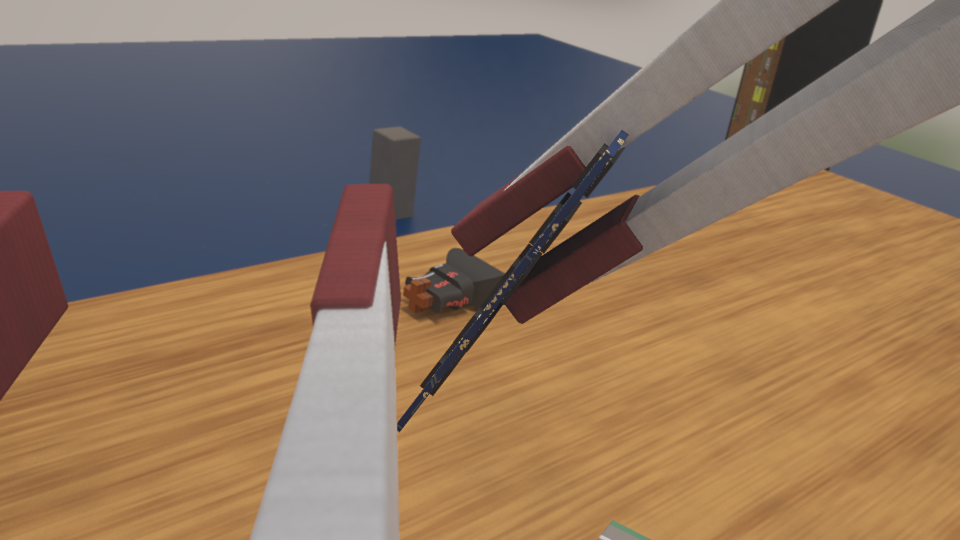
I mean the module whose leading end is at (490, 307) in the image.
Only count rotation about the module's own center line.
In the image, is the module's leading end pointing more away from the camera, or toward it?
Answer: Toward

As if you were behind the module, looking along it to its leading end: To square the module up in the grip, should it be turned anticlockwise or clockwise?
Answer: Anticlockwise

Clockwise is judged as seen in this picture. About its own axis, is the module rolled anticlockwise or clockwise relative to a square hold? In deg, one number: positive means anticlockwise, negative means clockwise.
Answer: 17

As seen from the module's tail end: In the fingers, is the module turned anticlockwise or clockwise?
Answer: Clockwise

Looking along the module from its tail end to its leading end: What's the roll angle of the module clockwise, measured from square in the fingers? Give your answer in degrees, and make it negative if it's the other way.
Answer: 17
